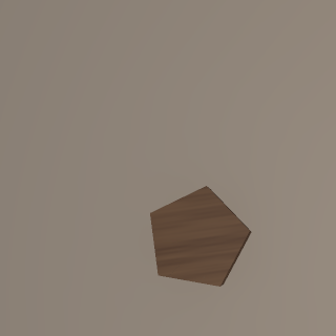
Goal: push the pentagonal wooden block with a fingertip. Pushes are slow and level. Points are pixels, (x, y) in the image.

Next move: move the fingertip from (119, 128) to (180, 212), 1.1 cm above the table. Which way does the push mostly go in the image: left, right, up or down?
down

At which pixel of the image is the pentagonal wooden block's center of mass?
(199, 238)

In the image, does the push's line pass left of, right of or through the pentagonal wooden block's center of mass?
Through it

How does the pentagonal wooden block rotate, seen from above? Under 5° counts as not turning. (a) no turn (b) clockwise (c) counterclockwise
a
